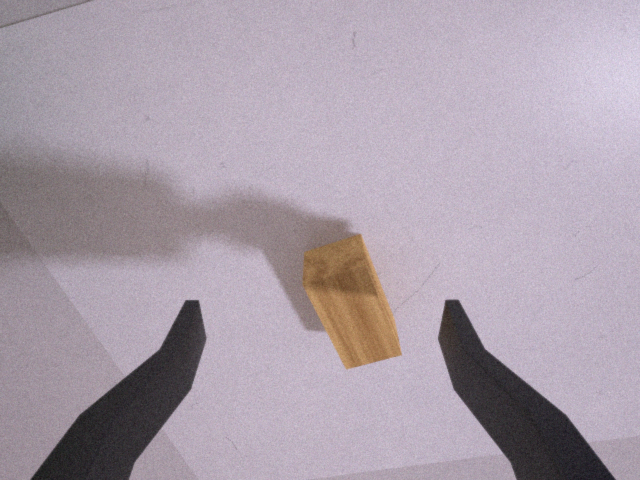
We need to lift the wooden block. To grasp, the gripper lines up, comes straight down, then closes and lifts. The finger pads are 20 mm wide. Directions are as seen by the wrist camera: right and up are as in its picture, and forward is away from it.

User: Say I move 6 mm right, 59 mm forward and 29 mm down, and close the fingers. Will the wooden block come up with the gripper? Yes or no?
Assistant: No

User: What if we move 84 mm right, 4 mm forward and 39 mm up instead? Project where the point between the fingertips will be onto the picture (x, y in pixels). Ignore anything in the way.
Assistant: (545, 216)

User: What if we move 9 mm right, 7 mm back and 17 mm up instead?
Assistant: (348, 276)
